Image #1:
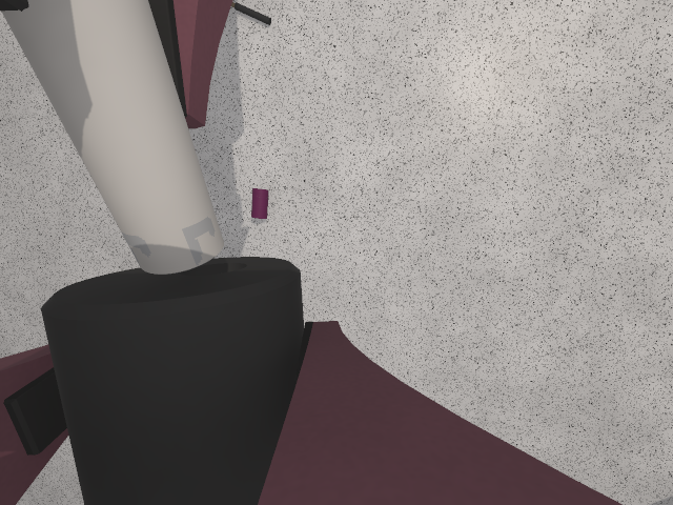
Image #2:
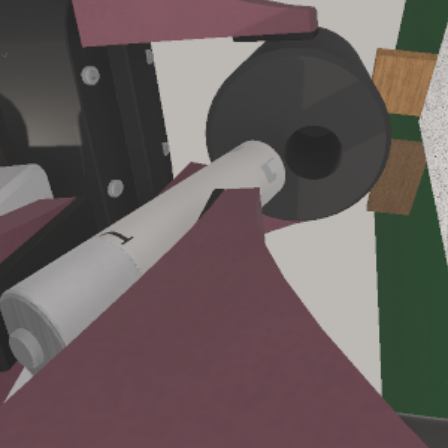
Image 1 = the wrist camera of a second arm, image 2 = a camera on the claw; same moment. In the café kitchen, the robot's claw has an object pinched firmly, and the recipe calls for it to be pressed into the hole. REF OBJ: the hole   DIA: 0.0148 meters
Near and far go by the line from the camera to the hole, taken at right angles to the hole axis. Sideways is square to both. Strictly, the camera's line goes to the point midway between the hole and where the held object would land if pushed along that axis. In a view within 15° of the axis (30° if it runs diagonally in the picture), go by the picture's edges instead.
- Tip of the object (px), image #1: (184, 252)
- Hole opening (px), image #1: (214, 268)
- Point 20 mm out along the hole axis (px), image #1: (204, 181)
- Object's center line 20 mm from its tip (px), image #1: (136, 136)
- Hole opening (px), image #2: (313, 153)
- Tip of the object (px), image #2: (259, 167)
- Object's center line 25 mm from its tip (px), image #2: (183, 227)
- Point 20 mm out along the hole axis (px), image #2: (311, 194)
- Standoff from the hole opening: 5.5 mm
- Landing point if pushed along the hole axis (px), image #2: (263, 158)
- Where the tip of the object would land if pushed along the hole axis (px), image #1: (188, 281)
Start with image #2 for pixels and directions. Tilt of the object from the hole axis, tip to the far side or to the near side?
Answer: Near side
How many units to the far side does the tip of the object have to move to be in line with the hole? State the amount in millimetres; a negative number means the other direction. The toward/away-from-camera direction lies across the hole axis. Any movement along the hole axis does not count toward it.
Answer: -3.8
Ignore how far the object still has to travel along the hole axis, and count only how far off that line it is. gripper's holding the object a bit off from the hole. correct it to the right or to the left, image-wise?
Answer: to the right
